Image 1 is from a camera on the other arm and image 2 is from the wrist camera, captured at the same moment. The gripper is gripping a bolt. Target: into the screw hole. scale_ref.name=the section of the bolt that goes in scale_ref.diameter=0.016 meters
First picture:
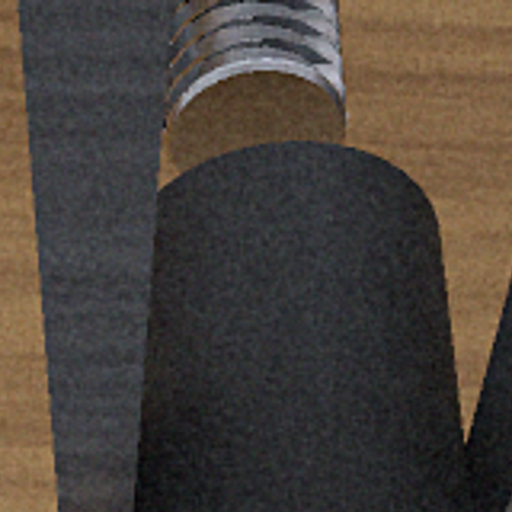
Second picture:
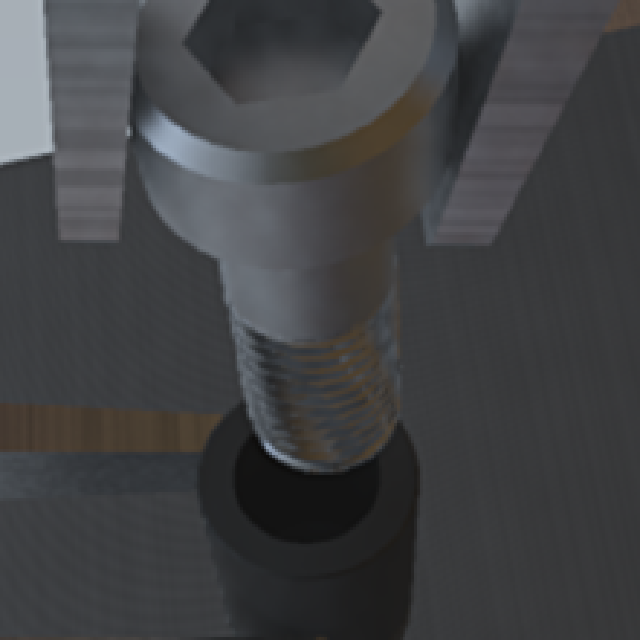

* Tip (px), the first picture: (255, 137)
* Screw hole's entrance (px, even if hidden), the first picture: (277, 260)
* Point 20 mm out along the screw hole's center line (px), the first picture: (264, 74)
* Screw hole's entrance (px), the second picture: (306, 476)
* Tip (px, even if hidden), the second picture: (324, 408)
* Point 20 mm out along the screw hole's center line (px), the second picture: (299, 397)
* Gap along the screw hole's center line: 15.6 mm
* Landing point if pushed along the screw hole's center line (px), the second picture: (328, 469)
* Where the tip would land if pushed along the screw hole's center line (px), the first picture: (265, 282)
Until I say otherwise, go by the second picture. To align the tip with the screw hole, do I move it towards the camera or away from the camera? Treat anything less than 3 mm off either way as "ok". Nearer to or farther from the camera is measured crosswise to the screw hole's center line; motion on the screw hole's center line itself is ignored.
ok
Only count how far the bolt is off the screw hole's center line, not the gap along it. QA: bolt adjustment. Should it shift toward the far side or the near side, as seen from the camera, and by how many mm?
Near side, 0.7 mm
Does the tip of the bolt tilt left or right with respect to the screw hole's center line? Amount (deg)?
1° right
